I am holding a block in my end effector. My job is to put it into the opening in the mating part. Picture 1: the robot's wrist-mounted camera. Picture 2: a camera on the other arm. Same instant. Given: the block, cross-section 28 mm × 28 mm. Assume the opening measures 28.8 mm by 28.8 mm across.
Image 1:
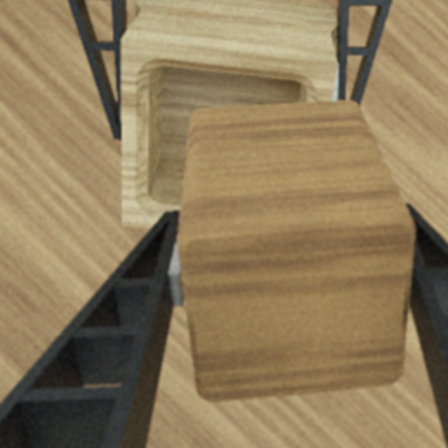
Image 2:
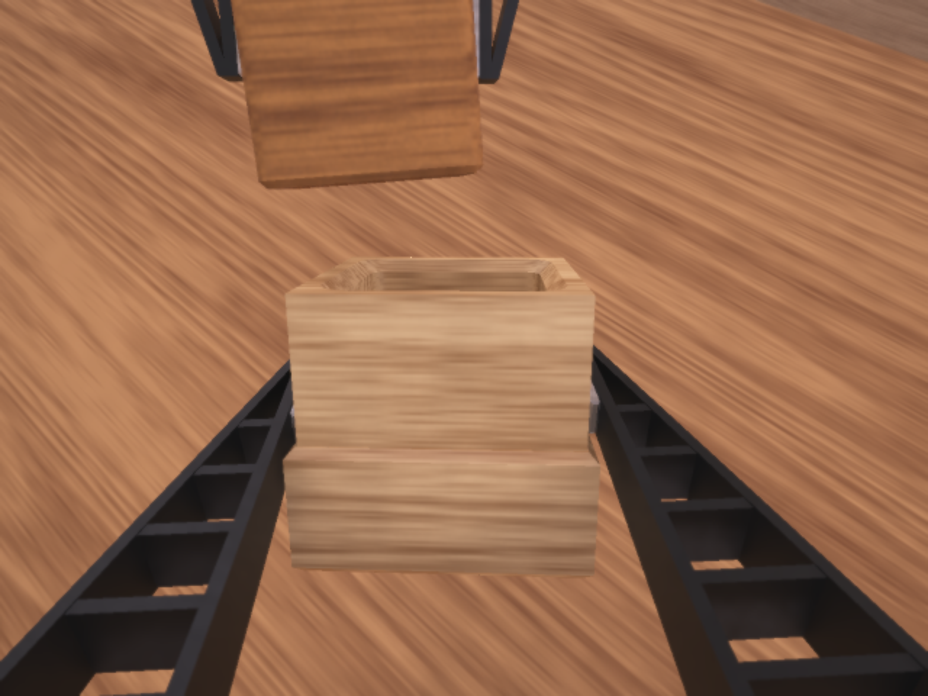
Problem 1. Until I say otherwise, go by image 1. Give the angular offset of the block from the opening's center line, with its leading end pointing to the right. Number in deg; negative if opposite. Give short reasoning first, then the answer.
Leading end at (278, 178)
30 mm back along its center line: (295, 284)
If it were straight, that would be at (279, 283)
The difference has a component of 16.2 px to the right
At about 7.48 px/mm, that's 16.2 / 7.48 = 2.2 mm
Its tail end leans asin(2.2 / 30) = 4° that way, so its leading end points to the left
So: -4
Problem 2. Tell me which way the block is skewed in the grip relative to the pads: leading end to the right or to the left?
left
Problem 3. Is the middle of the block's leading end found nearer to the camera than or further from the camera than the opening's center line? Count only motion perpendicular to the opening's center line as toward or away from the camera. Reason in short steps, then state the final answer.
Image 1: leading end at (278, 178), opening at (223, 149)
Image 2: leading end at (377, 181), opening at (449, 272)
Let g be the gap along the axis, d the offset away from image 1's camera, and s the offset to the right in image 1
s ≈ 10.1 mm
In image 1 it looks 3.3 mm out along the axis: 0.43 g + 0.9 d - 0.08 s = 3.3
In image 2 it looks 12.9 mm out along the axis: 0.99 g + 0.14 d + 0.01 s = 12.9
Solving: g = 13.2 mm, d = -1.7 mm
So: nearer
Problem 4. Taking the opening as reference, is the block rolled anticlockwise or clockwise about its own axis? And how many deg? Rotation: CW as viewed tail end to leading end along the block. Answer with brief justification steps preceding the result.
Across its leading end, its midline runs from (201, 183) to (353, 173)
Matched to the opening, that would run from (201, 173) to (352, 182)
So it's rolled about 8° anticlockwise
So: 8 deg anticlockwise
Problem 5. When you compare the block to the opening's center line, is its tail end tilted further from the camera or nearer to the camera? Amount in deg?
0 deg
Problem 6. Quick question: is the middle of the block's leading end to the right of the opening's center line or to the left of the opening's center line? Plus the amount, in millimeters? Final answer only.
10.1 mm right
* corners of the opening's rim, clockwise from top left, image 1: (147, 67), (309, 85), (290, 220), (145, 207)
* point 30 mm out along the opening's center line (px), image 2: (447, 56)
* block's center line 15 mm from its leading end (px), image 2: (365, 69)
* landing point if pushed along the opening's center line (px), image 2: (380, 273)
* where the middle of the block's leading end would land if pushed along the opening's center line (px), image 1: (278, 145)
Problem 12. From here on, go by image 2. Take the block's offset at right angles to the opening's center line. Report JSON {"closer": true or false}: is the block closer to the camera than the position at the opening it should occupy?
{"closer": true}
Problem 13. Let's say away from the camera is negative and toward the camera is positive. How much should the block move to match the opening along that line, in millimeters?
-0.6 mm
